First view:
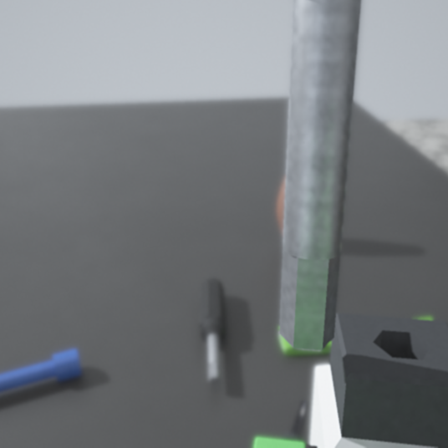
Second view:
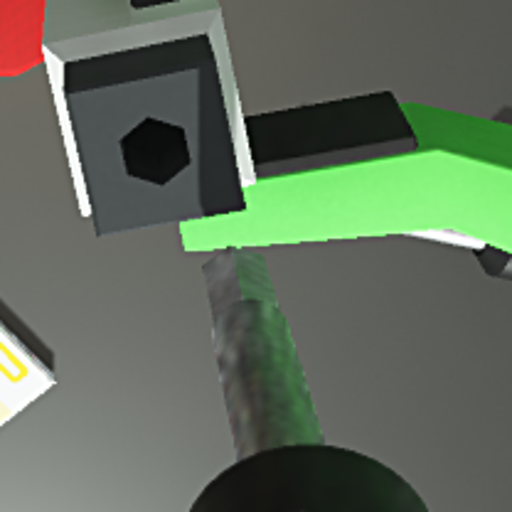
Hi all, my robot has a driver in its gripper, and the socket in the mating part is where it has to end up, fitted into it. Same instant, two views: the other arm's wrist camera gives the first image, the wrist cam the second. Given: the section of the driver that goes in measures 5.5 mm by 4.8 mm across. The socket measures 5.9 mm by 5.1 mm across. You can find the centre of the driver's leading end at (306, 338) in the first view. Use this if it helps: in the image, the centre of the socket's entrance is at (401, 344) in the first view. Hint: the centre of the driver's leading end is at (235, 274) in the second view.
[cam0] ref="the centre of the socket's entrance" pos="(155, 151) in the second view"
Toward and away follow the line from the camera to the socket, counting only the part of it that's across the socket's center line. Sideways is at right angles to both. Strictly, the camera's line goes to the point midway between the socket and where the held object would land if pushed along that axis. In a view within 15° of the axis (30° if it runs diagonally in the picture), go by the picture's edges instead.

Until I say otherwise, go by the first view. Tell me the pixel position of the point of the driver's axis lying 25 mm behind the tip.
(321, 88)
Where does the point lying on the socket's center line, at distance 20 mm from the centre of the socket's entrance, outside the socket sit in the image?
(425, 163)
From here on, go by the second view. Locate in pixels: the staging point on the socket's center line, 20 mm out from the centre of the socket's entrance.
(171, 256)
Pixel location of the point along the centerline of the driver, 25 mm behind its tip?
(279, 447)
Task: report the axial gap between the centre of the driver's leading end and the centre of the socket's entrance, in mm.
2.5 mm
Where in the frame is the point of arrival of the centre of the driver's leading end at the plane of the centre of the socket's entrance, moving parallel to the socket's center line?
(232, 261)
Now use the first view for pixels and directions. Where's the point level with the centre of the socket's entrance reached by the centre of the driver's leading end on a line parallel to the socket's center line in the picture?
(304, 359)
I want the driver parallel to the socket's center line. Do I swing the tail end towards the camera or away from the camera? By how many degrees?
0°
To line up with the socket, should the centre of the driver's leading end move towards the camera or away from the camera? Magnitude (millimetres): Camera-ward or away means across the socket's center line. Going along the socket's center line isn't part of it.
Away, 6.0 mm
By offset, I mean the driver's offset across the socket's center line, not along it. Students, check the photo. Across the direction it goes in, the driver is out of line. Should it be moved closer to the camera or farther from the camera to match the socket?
Farther
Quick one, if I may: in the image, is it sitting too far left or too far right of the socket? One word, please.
left
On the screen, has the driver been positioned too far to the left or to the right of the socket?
It has been positioned too far to the left.
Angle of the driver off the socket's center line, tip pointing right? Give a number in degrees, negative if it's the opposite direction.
0
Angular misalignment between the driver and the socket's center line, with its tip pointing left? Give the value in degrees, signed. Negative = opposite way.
0
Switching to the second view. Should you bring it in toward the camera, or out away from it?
In toward the camera
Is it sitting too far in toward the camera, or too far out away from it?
Too far out away from it
